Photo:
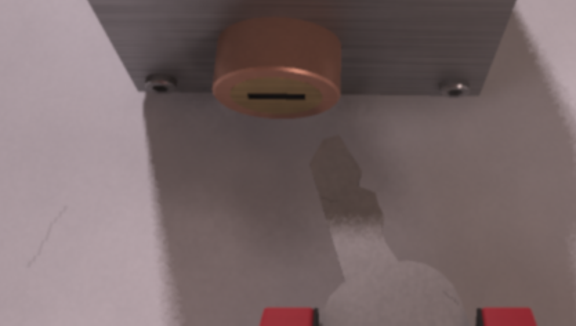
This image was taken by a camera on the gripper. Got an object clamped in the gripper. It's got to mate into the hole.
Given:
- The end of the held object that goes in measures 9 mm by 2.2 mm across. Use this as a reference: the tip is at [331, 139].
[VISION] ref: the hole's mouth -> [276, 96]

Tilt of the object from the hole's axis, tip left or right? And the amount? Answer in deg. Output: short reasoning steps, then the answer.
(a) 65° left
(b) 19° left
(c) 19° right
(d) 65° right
Tip at [331, 139]
20 mm back along its center line: [370, 262]
If it were straight, that would be at [327, 268]
The difference has a component of 43.4 px right
At about 6.71 px/mm, that's 43.4 / 6.71 = 6.5 mm
Its tail end leans asin(6.5 / 20) = 19° that way, so its tip points left
So: b

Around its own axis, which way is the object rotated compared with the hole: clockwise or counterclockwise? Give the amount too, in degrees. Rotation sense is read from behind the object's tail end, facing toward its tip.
counterclockwise, 2°

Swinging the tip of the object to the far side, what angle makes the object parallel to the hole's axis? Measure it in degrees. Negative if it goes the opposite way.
1

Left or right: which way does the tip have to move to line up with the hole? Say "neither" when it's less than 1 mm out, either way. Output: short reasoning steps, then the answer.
Tip at [331, 139], hole at [276, 96]
Gap along the axis ≈ 6.2 mm
Pushed straight in, it lands at [332, 103]
Its miss has a component of 55.8 px right
Scale that way ≈ 6.12 px/mm
Offset = 55.8 / 6.12 = 9.1 mm
So: left
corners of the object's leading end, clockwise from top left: [322, 139], [338, 134], [339, 138], [323, 143]
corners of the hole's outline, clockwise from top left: [246, 92], [305, 93], [305, 99], [248, 99]
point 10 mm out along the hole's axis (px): [272, 156]
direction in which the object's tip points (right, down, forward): [-0.32, -0.83, 0.45]
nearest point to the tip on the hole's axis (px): [274, 132]
